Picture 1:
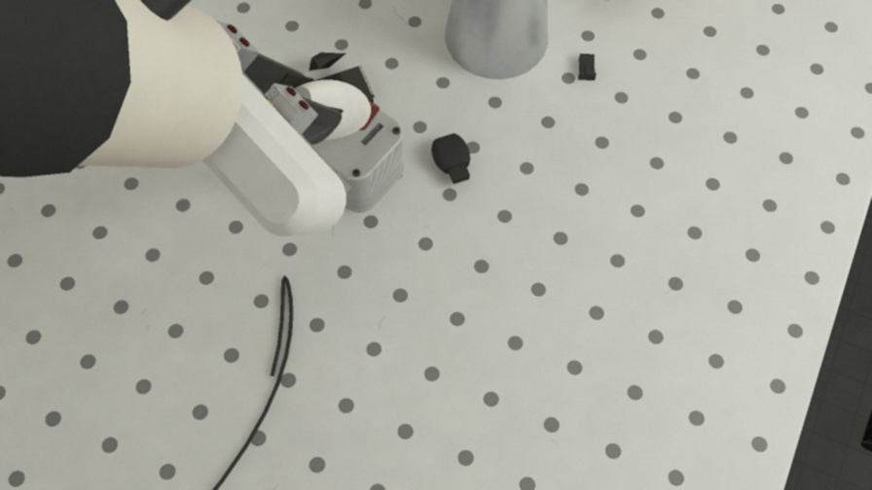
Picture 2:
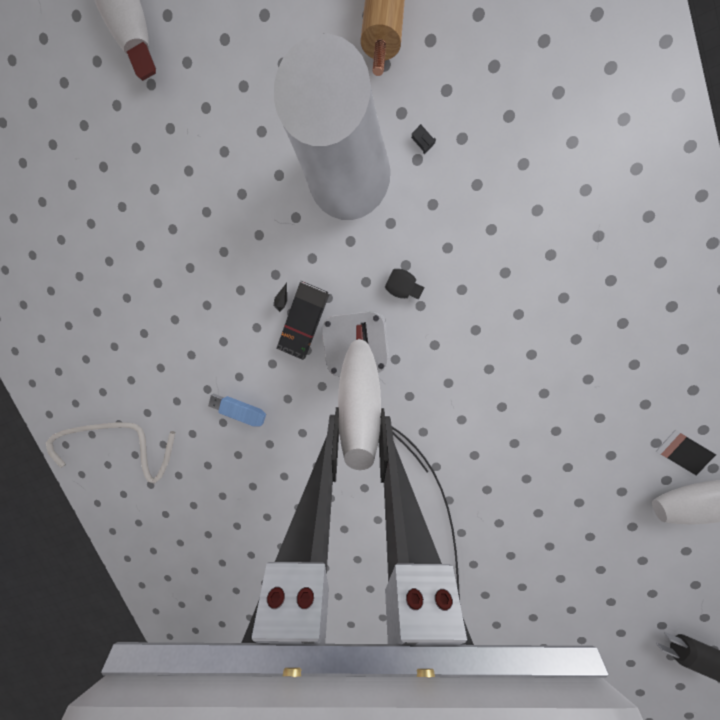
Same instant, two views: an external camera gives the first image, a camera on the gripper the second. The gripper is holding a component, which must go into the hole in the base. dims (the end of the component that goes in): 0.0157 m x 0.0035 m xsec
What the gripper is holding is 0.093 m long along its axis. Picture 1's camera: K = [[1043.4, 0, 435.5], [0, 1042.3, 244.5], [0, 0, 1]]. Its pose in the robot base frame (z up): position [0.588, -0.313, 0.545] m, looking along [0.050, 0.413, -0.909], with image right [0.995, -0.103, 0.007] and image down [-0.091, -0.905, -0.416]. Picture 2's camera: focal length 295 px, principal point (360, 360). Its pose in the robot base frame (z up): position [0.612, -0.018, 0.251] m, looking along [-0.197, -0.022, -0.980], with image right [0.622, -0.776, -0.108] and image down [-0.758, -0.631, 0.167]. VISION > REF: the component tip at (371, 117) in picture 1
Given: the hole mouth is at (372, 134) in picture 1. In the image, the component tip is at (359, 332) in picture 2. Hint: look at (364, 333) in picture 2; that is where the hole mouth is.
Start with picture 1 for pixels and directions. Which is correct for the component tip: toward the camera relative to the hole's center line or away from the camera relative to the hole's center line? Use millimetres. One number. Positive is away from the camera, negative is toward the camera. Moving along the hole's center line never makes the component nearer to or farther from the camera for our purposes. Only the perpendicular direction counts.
2.8
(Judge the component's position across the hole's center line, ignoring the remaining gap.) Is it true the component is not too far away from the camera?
No
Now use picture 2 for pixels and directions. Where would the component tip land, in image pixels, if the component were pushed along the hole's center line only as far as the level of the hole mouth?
(361, 330)
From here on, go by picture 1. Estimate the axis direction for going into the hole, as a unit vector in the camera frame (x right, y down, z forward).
[-0.01, 0.42, 0.91]
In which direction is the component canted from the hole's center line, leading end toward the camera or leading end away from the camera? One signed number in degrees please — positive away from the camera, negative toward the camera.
26
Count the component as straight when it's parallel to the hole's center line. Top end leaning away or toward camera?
toward
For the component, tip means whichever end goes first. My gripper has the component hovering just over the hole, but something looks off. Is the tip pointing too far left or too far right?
Too far right.
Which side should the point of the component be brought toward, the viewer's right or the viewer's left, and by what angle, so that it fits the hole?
The viewer's left, 22°
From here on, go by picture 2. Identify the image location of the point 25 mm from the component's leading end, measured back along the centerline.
(359, 356)
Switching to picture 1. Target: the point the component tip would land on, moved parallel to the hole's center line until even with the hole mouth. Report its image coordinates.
(372, 129)
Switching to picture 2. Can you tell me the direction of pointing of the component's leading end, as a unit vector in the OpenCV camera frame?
[0.00, -0.67, 0.74]
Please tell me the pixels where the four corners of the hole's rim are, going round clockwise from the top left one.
(360, 322), (365, 322), (368, 344), (363, 345)
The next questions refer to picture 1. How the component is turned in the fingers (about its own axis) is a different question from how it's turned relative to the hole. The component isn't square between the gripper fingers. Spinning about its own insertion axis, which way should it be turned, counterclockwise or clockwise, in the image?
clockwise
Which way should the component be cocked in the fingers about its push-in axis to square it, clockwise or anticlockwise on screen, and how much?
clockwise, 7°
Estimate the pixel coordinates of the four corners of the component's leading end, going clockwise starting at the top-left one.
(376, 106), (379, 109), (366, 128), (363, 125)
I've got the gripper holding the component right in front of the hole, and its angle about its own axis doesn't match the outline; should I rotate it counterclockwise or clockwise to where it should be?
Rotate it 4° counterclockwise.
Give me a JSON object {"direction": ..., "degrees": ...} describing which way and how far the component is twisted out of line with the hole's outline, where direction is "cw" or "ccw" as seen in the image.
{"direction": "cw", "degrees": 4}
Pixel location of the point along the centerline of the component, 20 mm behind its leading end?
(357, 115)
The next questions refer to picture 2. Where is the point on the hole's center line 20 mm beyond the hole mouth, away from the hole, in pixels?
(361, 336)
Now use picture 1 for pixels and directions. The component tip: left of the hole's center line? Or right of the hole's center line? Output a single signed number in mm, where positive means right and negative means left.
0.5
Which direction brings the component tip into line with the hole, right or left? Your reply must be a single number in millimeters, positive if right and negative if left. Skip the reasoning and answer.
-0.5
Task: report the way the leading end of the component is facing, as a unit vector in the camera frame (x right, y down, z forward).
[0.32, -0.05, 0.95]
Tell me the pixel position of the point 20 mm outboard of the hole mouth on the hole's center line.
(370, 115)
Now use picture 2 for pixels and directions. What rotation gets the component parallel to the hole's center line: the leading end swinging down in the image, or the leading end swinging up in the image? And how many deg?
down, 33°
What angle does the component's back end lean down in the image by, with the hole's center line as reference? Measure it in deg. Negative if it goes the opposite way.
33
